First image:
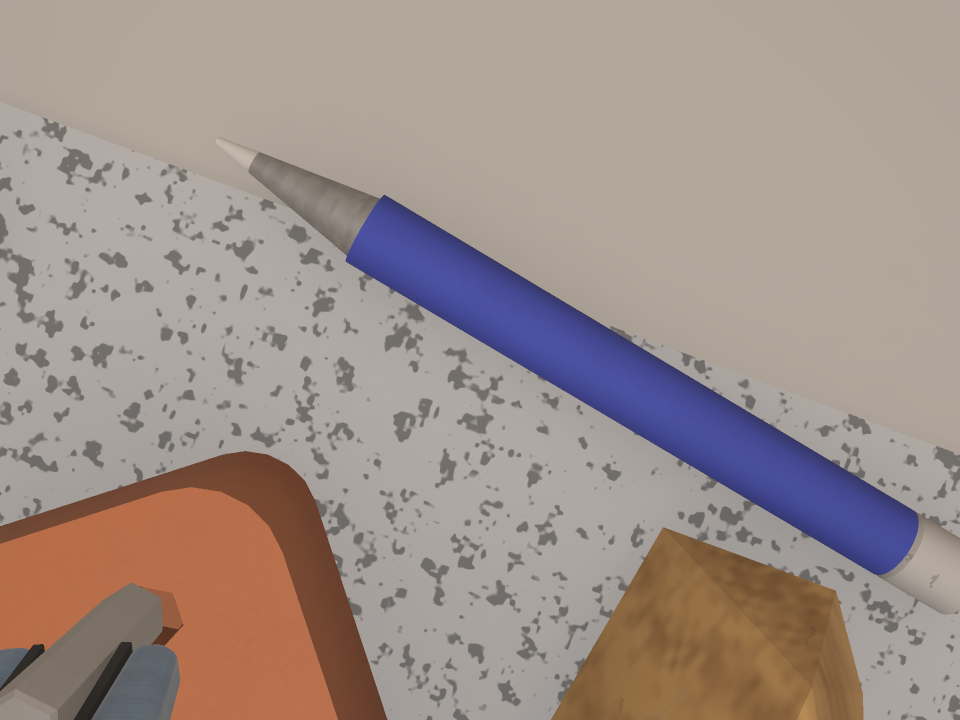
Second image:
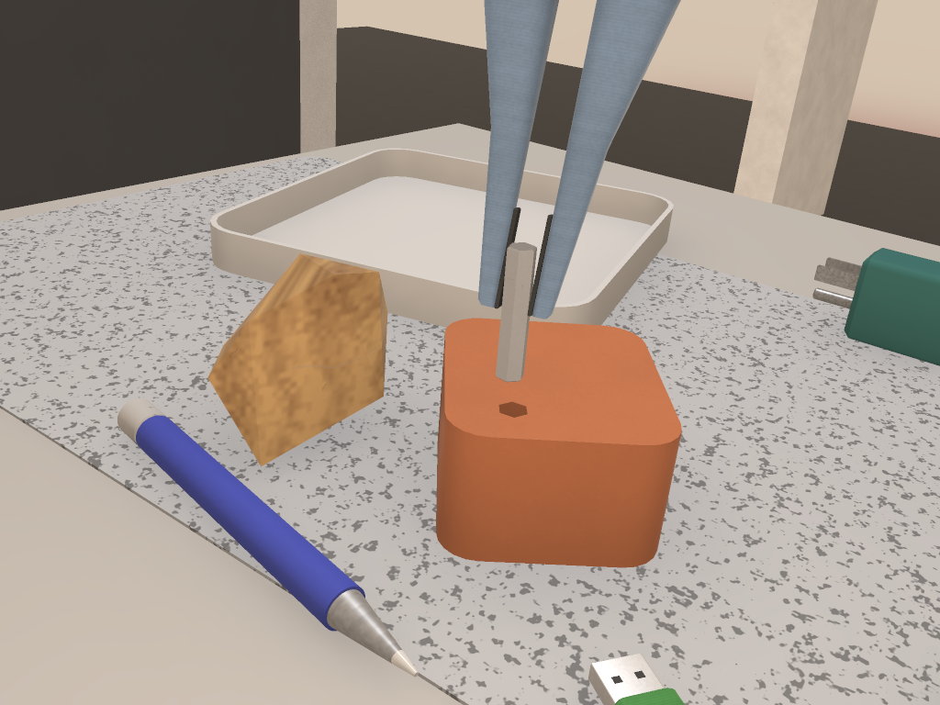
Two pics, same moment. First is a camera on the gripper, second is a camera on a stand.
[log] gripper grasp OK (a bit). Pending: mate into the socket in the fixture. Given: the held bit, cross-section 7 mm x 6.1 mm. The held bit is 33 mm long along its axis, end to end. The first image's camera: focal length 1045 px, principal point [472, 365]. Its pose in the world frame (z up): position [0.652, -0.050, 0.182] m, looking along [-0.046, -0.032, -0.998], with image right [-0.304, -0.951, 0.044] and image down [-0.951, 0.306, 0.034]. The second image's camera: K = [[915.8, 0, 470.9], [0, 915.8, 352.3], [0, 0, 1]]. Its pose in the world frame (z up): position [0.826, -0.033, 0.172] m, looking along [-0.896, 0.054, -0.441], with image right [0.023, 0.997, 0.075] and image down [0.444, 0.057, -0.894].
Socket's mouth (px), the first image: [149, 618]
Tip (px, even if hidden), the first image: [133, 614]
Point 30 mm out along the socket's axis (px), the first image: [59, 712]
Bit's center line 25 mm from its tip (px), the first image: [51, 699]
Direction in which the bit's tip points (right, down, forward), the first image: [-0.05, -0.04, 1.00]
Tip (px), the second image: [509, 376]
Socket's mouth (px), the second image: [513, 409]
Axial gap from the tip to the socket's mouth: 10.5 mm
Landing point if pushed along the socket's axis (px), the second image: [505, 414]
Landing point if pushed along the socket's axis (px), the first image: [159, 589]
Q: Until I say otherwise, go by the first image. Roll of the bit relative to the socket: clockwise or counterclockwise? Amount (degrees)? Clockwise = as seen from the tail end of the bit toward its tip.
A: Clockwise, 16.2°
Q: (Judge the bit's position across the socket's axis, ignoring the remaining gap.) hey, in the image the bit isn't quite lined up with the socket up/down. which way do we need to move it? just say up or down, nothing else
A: down
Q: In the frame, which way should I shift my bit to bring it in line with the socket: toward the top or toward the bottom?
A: bottom
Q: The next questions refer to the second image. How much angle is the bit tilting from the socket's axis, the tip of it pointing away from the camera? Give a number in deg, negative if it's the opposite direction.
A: -0.7
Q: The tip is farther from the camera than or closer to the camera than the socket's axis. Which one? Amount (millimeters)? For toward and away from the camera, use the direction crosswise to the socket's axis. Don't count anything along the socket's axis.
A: Closer, 3.0 mm
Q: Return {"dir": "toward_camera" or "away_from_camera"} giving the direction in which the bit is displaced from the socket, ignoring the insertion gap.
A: {"dir": "toward_camera"}
